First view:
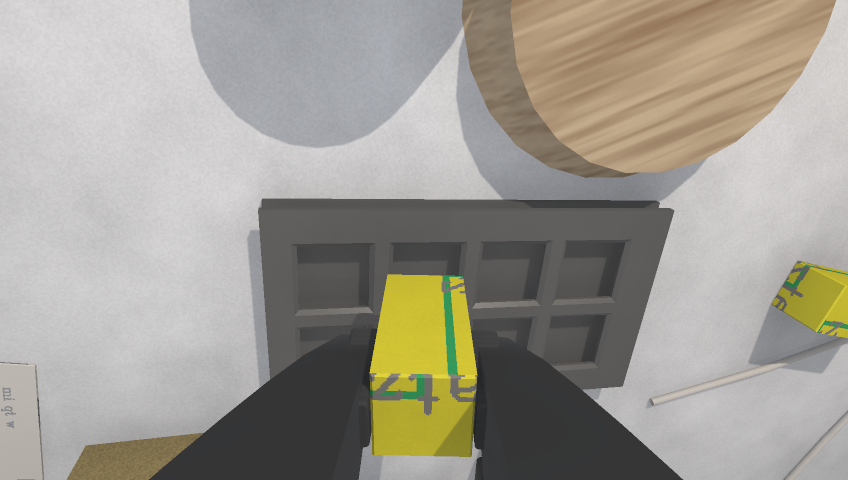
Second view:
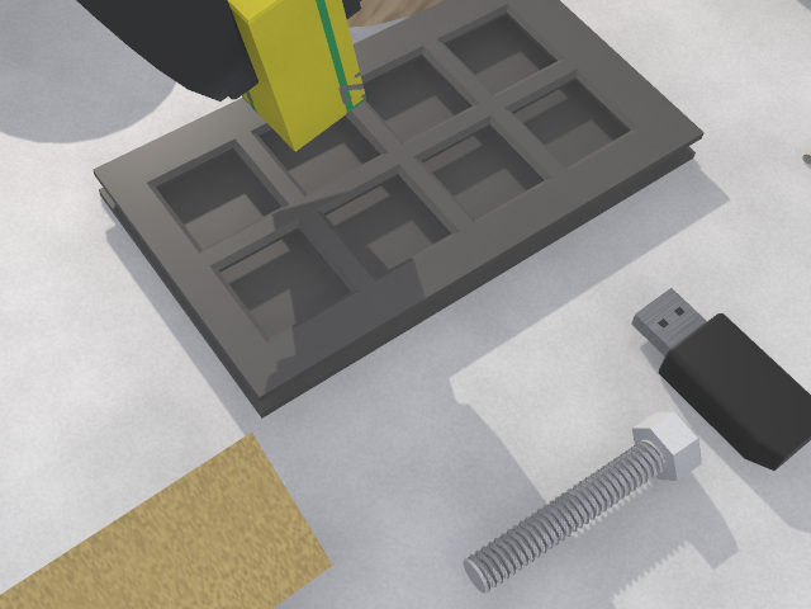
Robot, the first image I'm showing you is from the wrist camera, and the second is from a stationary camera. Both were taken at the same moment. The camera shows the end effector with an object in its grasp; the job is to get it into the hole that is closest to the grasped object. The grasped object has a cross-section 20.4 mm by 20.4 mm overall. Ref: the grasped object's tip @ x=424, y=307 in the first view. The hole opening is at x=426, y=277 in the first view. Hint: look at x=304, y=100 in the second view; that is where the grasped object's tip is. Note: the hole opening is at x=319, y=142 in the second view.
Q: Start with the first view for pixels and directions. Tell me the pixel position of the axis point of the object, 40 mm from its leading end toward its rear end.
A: x=422, y=407
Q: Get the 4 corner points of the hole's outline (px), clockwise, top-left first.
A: x=394, y=247, x=462, y=246, x=456, y=305, x=391, y=308
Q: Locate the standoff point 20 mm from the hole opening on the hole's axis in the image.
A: x=440, y=311
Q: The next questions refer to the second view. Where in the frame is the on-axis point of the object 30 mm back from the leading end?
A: x=275, y=10
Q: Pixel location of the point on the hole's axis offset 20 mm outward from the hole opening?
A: x=318, y=84
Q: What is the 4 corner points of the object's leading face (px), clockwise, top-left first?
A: x=246, y=99, x=312, y=52, x=363, y=100, x=296, y=150
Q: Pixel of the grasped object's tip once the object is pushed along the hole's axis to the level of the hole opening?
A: x=306, y=149
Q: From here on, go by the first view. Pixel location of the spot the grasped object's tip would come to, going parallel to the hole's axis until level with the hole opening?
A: x=414, y=278
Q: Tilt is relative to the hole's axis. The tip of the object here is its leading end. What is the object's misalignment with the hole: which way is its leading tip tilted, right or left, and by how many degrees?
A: Right, 10 degrees
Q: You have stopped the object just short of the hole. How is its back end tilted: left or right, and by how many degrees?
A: Left, 10°
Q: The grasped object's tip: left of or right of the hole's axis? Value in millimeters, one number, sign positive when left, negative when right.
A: 3.6
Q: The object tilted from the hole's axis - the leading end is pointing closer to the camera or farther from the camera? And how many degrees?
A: farther, 6°
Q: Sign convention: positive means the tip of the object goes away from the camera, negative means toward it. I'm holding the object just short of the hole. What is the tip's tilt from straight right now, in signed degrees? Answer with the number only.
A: 6
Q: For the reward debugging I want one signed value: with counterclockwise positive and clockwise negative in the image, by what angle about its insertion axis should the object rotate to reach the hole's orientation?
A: -3°
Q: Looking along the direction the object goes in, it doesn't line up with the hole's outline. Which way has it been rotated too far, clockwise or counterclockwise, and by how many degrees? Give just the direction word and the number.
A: counterclockwise 3
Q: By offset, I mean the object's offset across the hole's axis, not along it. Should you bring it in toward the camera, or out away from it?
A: Out away from it
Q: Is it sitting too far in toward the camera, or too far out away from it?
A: Too far in toward the camera
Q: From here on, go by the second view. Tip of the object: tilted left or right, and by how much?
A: Right by 10°
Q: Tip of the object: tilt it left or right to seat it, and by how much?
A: Left by 10°
